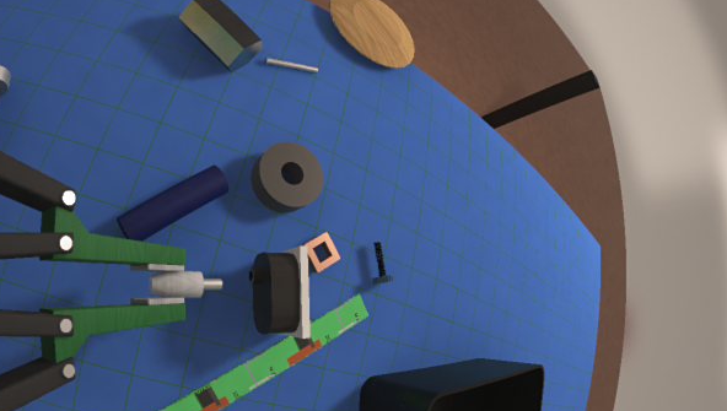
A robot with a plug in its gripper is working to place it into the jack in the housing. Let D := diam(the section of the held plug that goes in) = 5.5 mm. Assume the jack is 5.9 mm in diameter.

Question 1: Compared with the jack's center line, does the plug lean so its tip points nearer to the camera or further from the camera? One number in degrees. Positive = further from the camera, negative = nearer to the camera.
+7.0
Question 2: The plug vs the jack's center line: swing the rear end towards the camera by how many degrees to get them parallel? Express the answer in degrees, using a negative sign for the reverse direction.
-7.0
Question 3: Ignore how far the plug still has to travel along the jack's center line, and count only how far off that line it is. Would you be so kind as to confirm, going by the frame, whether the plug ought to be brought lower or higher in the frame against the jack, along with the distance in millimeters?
Higher, 4.2 mm
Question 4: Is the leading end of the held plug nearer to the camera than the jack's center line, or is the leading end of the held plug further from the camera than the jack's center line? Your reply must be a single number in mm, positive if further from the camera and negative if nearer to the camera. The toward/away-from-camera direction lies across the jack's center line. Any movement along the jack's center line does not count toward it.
-11.1
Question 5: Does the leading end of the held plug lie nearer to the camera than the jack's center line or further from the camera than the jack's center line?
nearer
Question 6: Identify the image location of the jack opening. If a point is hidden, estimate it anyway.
(251,275)
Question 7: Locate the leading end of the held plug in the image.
(221,284)
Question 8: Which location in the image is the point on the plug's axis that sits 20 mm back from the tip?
(181,284)
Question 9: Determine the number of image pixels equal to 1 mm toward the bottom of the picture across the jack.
1.9
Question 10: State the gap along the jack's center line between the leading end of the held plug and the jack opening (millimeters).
18.6
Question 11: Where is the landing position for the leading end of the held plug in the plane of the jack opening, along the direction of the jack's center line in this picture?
(258,284)
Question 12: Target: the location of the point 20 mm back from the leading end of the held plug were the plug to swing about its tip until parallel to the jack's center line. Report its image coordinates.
(180,284)
